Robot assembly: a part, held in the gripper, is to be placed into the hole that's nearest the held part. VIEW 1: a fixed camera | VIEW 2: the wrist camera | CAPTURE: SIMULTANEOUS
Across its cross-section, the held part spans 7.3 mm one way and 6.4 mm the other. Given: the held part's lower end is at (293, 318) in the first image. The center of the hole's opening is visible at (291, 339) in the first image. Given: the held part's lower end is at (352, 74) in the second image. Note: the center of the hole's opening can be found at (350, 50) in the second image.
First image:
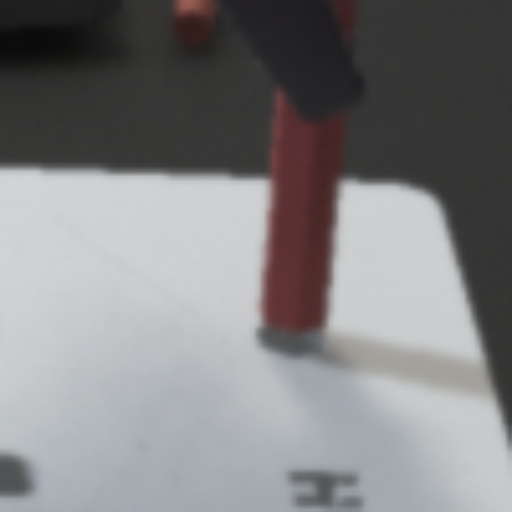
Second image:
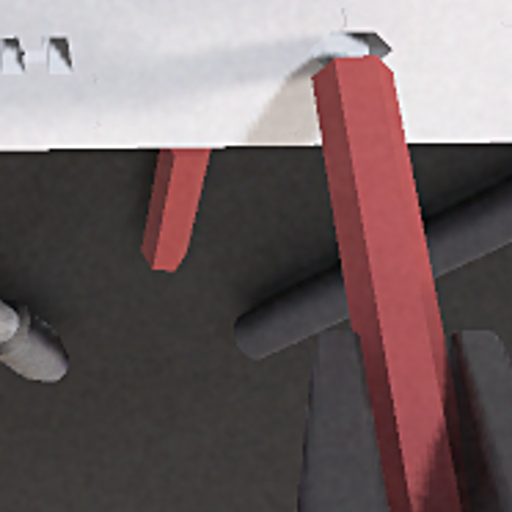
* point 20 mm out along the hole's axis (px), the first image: (307, 163)
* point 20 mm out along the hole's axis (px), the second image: (365, 259)

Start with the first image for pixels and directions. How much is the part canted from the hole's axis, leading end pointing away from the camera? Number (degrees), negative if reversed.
-5

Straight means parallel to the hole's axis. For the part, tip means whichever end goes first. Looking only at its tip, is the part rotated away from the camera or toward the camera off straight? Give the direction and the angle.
Toward the camera, 5°
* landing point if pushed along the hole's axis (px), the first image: (291, 339)
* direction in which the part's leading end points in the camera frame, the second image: [-0.09, -0.81, 0.58]
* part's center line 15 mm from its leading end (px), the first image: (305, 180)
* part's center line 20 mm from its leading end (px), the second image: (389, 286)
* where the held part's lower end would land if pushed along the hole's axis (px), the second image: (350, 50)

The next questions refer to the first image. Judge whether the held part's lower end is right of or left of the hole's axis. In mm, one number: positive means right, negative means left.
0

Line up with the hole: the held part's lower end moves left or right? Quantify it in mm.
0 mm
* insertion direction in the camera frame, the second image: [0.00, -0.81, 0.59]
